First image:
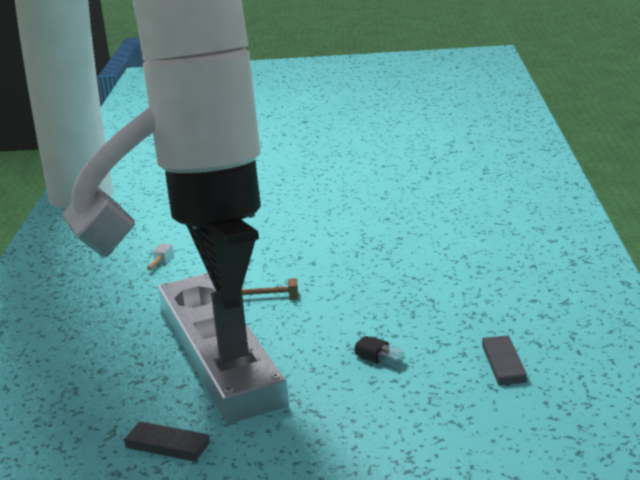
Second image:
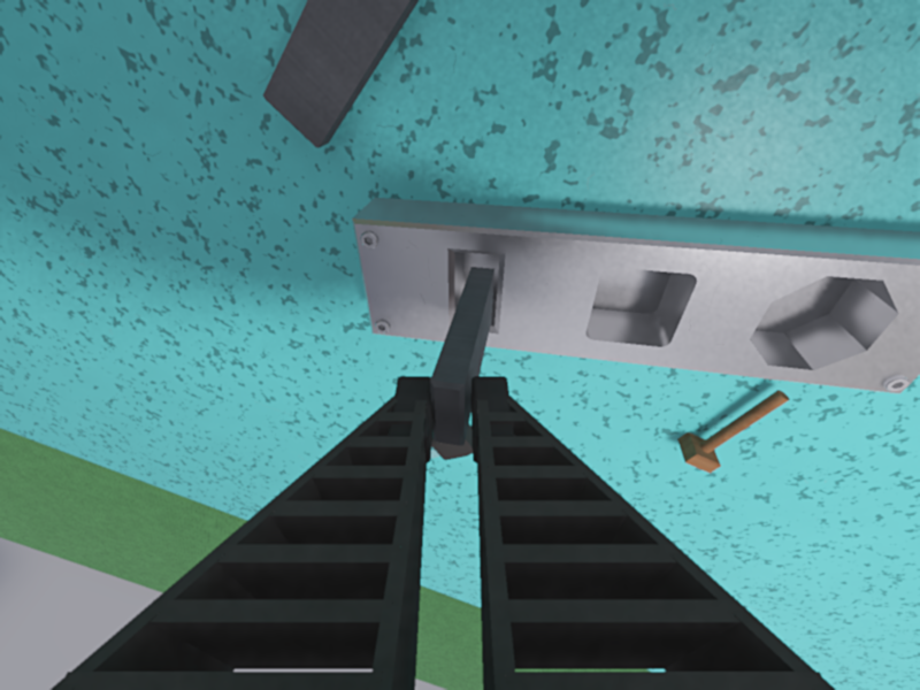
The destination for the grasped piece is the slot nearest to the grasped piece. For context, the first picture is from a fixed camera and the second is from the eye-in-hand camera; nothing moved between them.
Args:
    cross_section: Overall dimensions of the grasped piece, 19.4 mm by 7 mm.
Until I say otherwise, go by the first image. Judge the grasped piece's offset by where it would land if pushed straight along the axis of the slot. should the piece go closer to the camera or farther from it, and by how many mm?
closer to the camera, 2 mm
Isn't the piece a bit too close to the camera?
No
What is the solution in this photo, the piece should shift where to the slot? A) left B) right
B
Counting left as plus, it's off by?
1 mm
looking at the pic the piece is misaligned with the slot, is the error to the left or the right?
to the left
